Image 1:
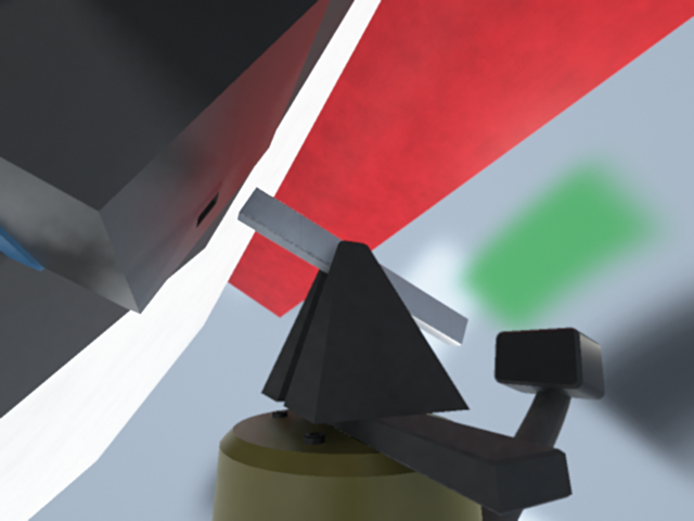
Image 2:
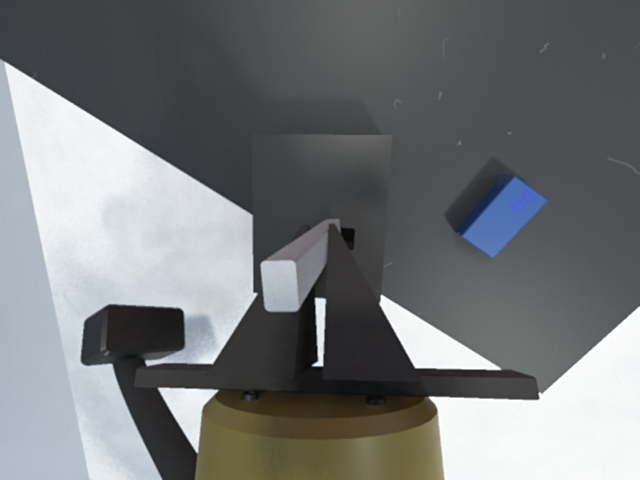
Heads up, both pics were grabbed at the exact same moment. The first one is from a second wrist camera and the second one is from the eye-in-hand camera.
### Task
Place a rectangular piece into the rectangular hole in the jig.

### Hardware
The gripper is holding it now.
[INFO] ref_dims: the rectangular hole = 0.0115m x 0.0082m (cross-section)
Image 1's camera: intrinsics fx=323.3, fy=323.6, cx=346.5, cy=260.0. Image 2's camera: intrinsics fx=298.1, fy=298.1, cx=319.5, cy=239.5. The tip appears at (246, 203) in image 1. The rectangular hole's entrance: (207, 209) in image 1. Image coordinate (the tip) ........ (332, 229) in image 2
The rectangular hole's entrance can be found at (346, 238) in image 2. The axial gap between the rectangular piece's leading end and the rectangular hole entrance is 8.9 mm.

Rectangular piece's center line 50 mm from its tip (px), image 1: (378, 283)
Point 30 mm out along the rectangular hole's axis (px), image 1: (291, 260)
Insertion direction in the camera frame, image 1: [-0.82, -0.52, -0.24]
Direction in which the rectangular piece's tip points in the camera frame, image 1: [-0.83, -0.51, -0.22]
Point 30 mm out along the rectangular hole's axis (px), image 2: (342, 250)
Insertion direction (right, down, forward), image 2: [0.14, -0.17, 0.98]
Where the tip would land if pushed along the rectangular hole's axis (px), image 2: (334, 227)
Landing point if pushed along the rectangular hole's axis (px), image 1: (220, 186)
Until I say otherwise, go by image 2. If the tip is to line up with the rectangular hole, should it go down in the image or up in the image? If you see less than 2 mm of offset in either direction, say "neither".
Down
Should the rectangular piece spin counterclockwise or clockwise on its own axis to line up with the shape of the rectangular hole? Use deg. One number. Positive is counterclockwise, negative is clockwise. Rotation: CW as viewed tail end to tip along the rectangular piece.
-6
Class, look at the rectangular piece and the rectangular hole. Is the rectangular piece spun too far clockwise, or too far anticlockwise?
anticlockwise
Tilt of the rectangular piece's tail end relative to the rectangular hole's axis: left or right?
Left
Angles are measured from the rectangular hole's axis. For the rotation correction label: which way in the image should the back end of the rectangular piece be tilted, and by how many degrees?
Right, 2°
